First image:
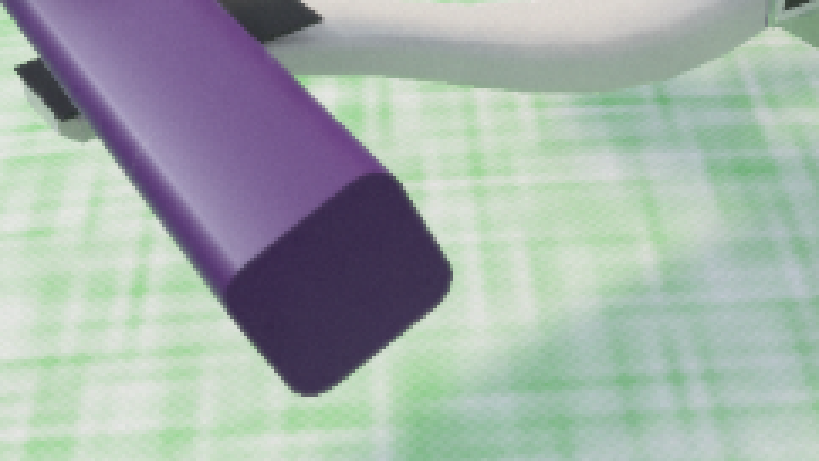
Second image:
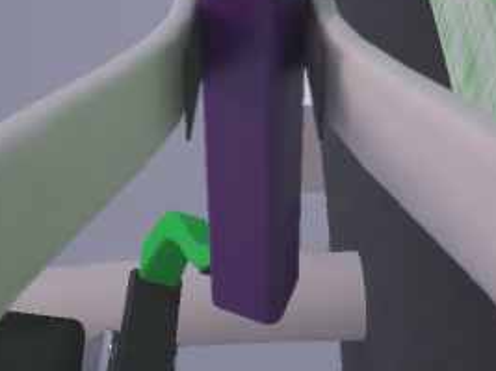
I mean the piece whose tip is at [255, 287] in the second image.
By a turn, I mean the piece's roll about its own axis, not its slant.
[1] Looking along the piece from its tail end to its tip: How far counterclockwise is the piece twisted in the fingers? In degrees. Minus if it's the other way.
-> -22

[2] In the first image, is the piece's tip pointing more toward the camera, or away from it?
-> toward

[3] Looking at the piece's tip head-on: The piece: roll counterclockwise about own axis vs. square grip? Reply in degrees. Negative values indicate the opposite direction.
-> 22
